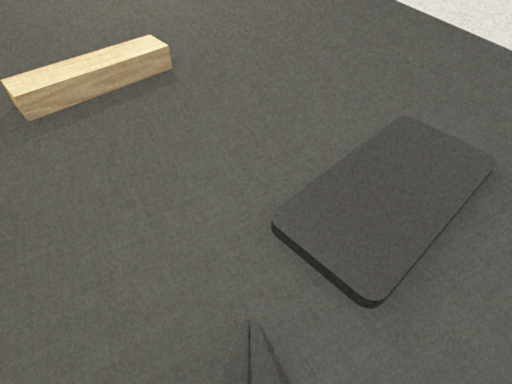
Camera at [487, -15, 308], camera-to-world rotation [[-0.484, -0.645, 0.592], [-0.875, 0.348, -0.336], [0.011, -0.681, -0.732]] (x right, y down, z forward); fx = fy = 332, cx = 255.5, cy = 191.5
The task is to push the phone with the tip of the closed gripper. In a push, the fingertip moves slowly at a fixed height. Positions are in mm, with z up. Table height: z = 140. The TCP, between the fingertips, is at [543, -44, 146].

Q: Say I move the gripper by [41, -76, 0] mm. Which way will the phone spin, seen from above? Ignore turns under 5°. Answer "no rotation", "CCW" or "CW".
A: CW
